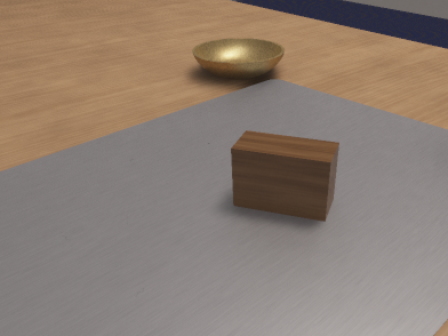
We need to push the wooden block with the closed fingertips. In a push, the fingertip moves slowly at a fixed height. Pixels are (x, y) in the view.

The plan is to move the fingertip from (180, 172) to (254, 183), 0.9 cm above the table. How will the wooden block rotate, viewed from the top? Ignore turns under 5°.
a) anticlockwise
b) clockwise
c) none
c
